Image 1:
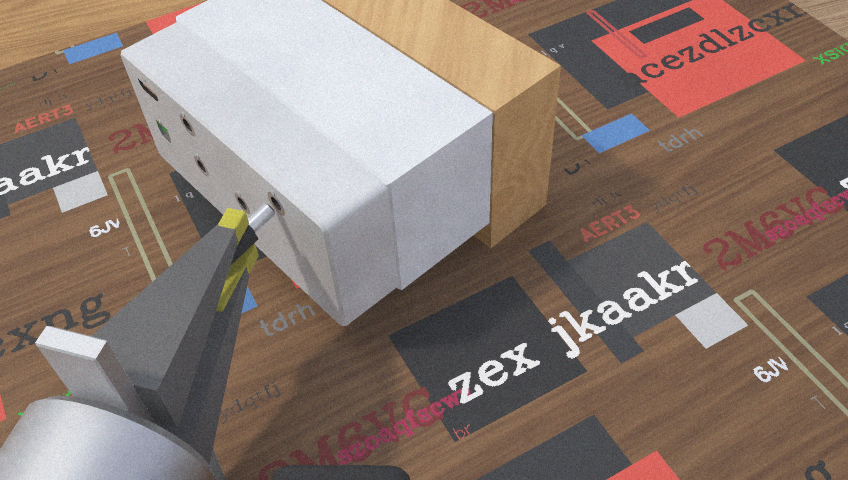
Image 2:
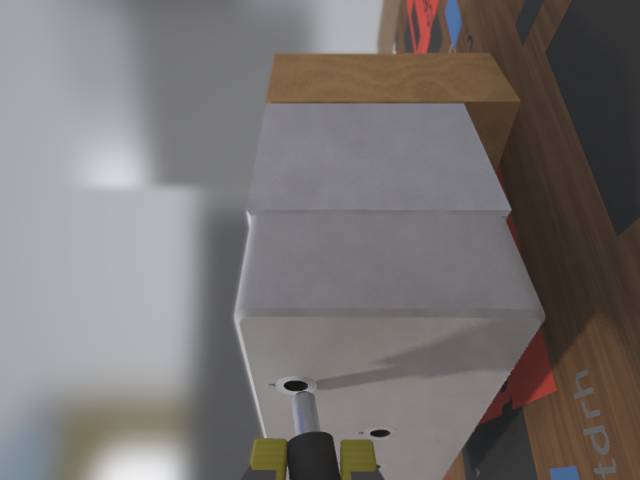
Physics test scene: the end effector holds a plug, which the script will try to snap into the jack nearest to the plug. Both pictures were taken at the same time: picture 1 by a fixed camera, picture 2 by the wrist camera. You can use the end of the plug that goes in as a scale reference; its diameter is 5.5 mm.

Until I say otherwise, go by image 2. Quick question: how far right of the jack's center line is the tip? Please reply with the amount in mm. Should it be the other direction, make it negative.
1.7
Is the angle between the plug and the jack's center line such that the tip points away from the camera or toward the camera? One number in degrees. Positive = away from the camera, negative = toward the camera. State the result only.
5
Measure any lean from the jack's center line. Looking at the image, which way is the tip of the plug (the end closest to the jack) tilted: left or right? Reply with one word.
left
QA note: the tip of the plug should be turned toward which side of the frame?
Right
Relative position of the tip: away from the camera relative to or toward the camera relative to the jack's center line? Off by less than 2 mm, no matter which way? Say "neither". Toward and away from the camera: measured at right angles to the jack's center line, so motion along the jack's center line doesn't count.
neither
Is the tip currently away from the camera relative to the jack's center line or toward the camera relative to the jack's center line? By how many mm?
away, 1.2 mm
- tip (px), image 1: [270, 207]
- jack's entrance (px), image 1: [276, 203]
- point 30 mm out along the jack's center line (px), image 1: [203, 251]
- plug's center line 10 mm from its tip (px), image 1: [250, 226]
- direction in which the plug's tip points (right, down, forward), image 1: [0.66, -0.68, 0.31]
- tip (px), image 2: [302, 395]
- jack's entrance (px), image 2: [295, 385]
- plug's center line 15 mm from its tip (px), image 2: [312, 462]
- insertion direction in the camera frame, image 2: [0.01, -0.72, 0.70]
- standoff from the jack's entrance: 1.7 mm
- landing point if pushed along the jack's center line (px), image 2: [303, 388]
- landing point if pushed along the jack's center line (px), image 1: [274, 204]
